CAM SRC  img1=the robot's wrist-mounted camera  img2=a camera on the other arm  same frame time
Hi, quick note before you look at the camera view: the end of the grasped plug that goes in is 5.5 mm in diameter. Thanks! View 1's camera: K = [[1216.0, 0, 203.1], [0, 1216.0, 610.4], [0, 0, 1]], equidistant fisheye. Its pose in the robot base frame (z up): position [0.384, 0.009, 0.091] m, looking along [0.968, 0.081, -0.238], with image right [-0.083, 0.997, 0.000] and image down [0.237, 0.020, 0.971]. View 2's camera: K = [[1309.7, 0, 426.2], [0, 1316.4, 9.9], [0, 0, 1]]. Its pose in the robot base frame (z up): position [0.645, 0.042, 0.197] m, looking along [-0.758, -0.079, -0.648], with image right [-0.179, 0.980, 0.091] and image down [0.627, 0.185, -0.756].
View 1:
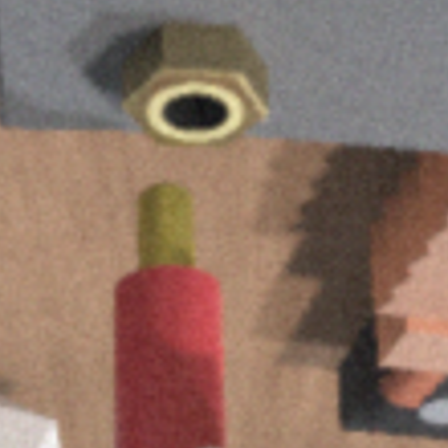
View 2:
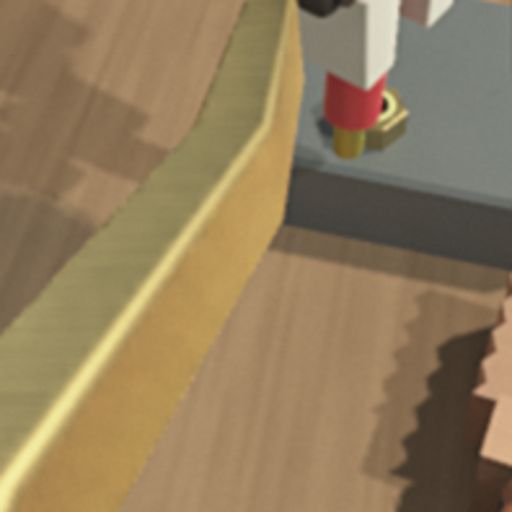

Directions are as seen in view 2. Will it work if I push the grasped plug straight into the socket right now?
Not yet. Shift the grasped plug 4.0 mm right and 12.6 mm farther from the camera. Then slide it straight in.
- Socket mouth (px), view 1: (195, 112)
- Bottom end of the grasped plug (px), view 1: (164, 192)
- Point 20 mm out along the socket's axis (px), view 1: (194, 306)
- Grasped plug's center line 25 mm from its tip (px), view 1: (169, 427)
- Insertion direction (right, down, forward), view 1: [0.00, -0.97, 0.24]
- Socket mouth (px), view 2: (373, 104)
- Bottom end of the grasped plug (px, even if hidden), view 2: (347, 151)
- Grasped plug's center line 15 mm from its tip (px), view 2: (353, 93)
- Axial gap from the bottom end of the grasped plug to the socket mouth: 0.2 mm
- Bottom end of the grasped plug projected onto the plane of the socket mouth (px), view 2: (346, 152)
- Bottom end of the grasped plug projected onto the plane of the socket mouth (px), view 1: (164, 190)
